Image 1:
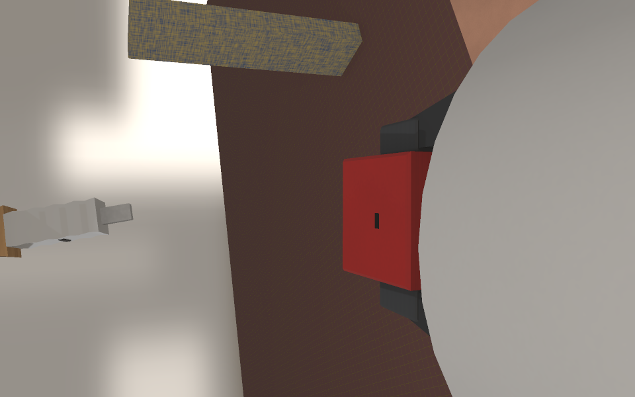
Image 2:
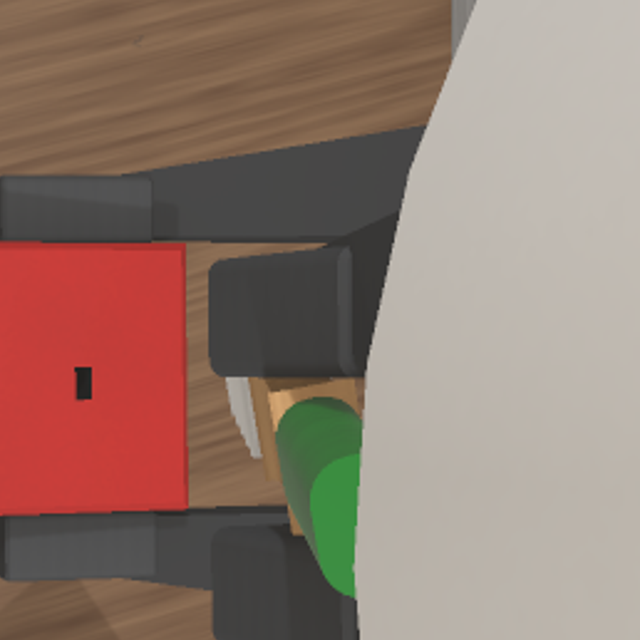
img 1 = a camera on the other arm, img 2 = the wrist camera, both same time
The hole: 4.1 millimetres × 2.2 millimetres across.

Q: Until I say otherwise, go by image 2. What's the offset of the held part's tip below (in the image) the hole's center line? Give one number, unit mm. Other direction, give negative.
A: -3.1

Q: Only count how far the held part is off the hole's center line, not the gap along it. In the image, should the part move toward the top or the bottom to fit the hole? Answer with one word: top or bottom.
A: bottom

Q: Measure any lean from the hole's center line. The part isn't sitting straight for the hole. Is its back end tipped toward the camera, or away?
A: Toward

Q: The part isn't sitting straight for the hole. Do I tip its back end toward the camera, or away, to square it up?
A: Away

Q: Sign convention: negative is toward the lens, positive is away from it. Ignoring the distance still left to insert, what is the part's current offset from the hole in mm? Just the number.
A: -3.6

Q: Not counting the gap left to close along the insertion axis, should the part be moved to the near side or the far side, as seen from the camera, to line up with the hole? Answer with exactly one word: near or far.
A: far

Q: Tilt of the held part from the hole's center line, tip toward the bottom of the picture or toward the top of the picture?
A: Up

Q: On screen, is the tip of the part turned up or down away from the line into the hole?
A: up

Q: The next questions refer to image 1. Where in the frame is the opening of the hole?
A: x=376, y=220

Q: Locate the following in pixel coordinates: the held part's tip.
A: x=131, y=211

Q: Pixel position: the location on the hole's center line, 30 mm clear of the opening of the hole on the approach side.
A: x=270, y=223

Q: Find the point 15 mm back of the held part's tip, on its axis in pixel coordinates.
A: x=61, y=223

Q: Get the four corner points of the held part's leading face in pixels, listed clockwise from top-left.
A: x=129, y=203, x=131, y=204, x=133, y=219, x=131, y=219

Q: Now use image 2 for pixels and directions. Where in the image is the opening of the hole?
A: x=83, y=383

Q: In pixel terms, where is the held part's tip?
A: x=258, y=355

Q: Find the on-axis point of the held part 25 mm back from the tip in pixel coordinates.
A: x=291, y=408

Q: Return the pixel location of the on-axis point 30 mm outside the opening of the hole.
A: x=171, y=385

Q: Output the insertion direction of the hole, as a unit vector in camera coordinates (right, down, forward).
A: [-0.28, 0.01, 0.96]

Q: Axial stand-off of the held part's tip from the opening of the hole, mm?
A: 61.7 mm

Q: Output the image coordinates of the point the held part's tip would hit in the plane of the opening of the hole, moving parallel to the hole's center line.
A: x=56, y=358

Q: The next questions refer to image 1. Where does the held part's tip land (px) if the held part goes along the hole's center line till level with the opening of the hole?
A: x=370, y=208

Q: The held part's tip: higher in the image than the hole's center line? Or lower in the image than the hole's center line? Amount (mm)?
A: 3.4 mm higher

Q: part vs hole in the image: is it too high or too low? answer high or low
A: high

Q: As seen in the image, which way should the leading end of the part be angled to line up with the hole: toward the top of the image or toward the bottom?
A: bottom

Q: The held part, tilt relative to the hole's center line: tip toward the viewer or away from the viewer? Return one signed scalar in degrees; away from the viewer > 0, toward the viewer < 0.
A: -18.2

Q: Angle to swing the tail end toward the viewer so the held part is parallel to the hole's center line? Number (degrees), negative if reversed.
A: 18.2
